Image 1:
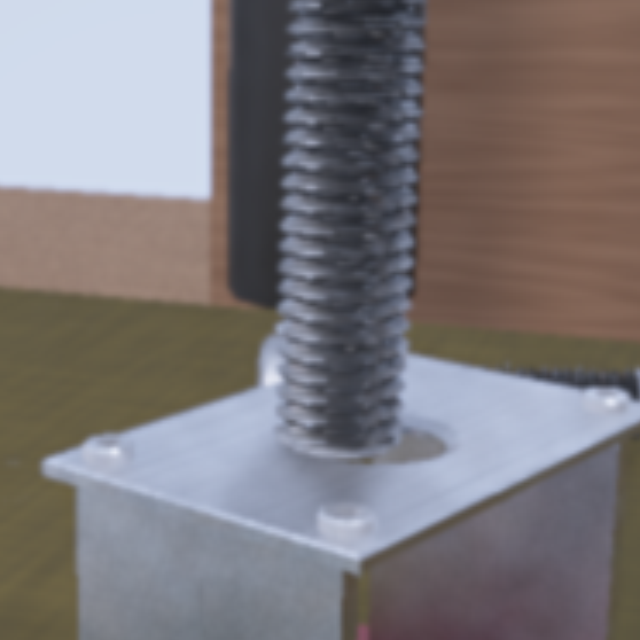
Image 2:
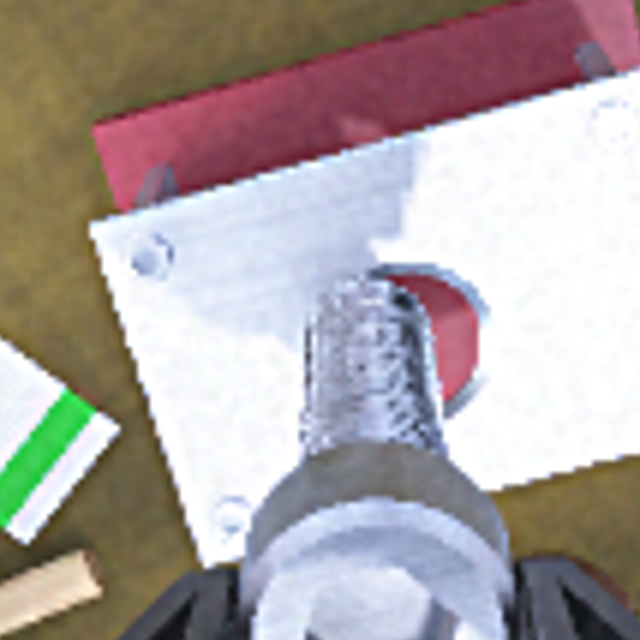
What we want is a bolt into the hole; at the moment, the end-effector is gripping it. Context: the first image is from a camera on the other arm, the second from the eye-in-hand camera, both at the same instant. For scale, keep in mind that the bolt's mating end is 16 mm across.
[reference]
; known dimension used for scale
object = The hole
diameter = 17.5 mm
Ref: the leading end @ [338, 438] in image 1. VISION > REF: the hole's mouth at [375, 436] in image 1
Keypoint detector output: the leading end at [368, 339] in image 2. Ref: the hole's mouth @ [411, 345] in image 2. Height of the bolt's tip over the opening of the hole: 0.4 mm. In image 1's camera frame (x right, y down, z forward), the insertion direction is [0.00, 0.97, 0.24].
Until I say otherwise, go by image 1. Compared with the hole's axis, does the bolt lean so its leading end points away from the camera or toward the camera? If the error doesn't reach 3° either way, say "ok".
ok
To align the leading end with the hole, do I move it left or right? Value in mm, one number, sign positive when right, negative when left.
4.6
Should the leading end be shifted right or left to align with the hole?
right
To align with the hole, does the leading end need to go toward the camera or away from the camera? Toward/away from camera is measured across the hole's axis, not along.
away
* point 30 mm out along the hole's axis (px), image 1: [382, 197]
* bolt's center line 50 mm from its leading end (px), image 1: [356, 26]
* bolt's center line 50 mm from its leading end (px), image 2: [374, 494]
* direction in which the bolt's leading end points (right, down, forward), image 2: [-0.01, -0.41, 0.91]
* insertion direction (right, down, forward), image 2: [-0.01, -0.39, 0.92]
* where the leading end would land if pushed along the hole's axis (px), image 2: [368, 338]
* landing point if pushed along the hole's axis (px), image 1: [337, 441]
